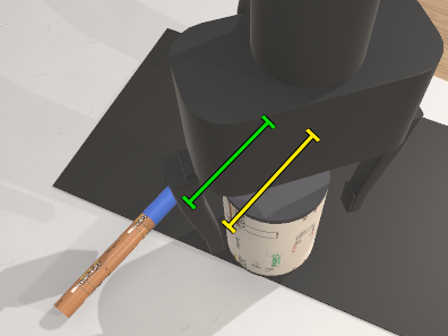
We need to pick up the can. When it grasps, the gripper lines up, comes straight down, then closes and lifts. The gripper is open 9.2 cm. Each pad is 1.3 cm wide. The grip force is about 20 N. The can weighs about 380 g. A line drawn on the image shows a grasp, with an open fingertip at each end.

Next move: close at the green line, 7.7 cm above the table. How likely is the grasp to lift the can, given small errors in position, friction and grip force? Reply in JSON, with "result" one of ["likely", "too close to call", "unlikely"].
{"result": "unlikely"}
